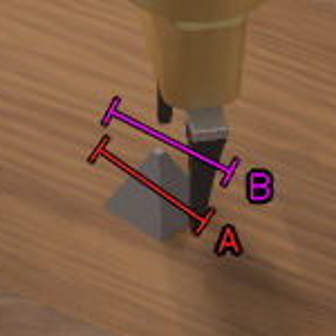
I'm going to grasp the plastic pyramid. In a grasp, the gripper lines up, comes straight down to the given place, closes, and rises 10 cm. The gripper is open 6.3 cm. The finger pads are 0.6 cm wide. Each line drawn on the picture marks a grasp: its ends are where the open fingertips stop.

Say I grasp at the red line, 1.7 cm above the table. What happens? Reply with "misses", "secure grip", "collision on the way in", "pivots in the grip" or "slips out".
secure grip
